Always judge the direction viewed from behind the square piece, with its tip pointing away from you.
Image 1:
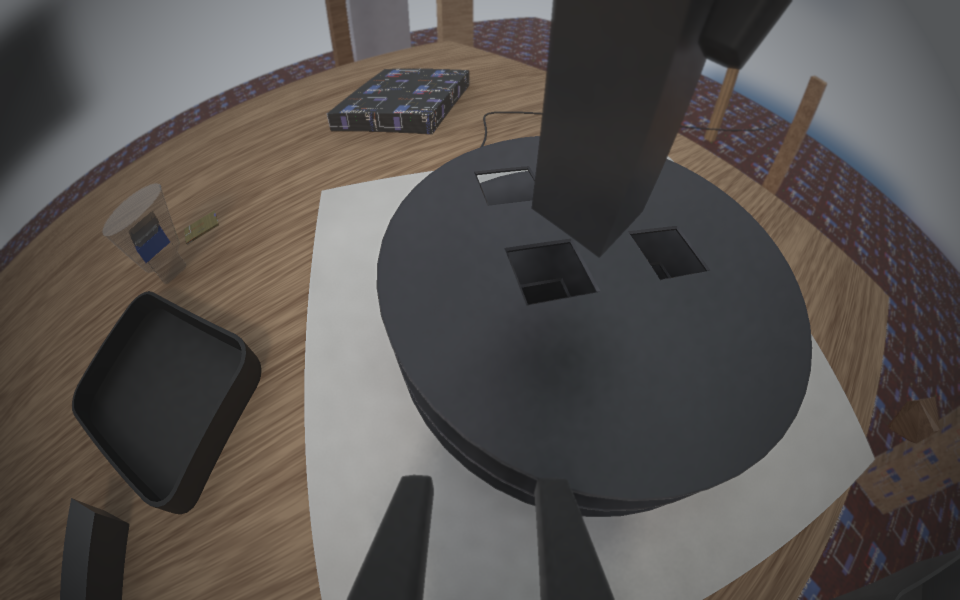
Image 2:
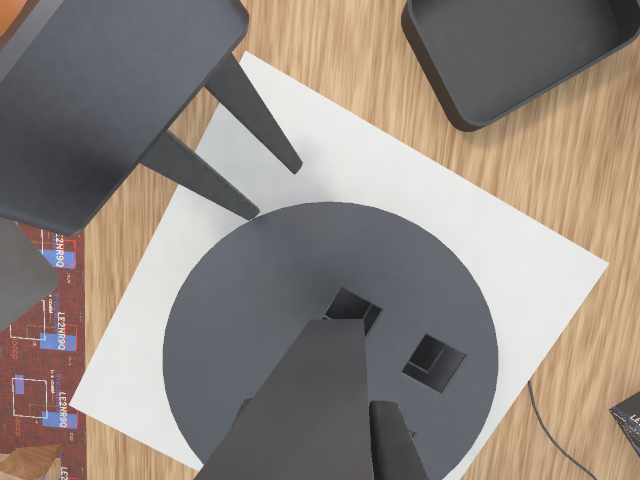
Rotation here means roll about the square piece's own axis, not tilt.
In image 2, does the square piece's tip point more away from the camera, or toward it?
Away
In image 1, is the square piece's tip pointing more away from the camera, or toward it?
Away
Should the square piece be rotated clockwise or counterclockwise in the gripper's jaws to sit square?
Clockwise
